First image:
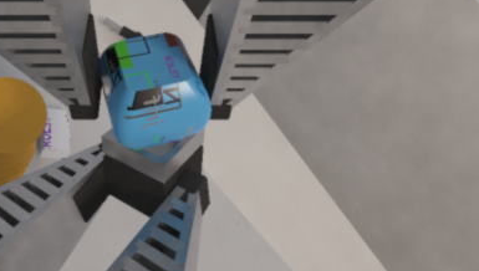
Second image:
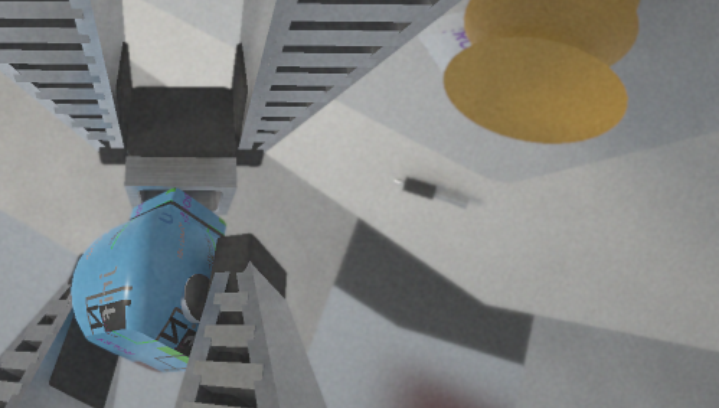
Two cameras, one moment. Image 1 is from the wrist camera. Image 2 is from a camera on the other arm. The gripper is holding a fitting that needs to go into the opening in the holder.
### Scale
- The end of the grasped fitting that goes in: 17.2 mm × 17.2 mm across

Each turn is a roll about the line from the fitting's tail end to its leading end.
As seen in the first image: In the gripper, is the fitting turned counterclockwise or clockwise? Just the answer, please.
counterclockwise
